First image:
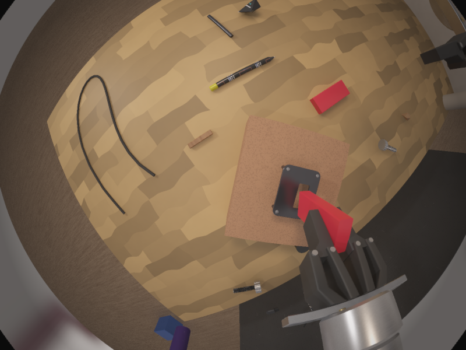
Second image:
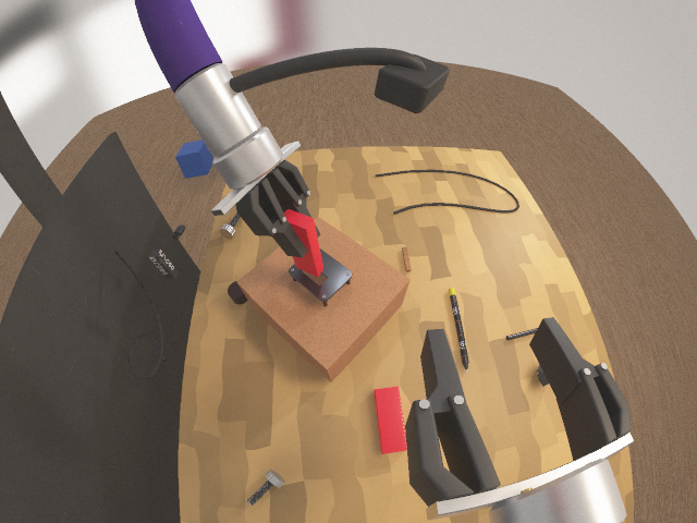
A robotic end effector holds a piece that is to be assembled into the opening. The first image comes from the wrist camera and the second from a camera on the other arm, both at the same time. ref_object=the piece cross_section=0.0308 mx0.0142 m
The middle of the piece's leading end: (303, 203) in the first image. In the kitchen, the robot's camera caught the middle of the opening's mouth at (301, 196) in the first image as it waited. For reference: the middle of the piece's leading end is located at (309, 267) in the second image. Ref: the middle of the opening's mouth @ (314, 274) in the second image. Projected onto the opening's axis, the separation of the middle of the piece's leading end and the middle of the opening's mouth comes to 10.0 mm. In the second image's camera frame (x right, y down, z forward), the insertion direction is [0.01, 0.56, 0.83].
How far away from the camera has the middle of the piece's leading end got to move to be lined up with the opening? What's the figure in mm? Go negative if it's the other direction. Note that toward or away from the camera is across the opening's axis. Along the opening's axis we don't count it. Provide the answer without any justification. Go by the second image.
-3.9
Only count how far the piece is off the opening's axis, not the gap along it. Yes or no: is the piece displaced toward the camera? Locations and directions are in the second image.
No
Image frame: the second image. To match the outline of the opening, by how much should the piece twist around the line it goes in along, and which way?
Clockwise, 13°.
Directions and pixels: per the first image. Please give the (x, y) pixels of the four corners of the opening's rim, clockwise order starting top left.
(299, 183), (310, 185), (303, 209), (292, 207)
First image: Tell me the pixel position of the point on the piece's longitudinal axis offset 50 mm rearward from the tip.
(324, 220)
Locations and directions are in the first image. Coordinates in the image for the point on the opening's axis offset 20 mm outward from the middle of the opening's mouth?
(307, 201)
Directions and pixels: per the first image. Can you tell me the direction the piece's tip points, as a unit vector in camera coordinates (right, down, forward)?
[-0.02, -0.17, 0.98]
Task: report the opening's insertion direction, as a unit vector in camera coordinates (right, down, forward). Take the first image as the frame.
[0.01, -0.15, 0.99]
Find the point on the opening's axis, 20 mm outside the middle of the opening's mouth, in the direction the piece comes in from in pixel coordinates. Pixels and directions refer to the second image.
(312, 264)
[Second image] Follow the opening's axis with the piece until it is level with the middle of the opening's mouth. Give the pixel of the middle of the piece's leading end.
(310, 272)
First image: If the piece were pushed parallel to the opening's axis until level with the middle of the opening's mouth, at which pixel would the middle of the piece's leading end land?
(301, 201)
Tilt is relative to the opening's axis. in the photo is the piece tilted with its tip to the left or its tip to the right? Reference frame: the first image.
left
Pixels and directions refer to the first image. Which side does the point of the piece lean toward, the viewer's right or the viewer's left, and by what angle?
The viewer's left, 2°
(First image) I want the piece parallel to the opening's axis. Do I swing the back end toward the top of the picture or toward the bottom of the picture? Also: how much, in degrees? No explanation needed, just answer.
up, 1°
